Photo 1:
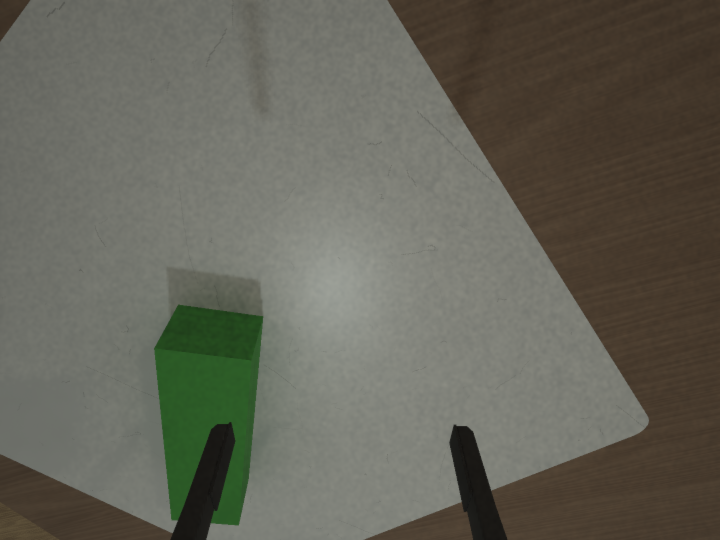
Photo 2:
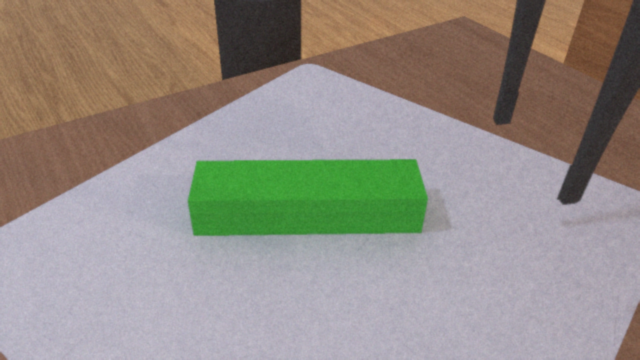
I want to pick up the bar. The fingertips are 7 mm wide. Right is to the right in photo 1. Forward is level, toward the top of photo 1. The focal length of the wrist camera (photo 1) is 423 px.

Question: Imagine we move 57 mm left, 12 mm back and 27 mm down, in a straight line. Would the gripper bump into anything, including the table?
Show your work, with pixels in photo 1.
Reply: Path of the gripper's tip: (343, 432) to (162, 382)
Height above the table: 74 mm to 47 mm
Nothing is in the way.
Answer: No.
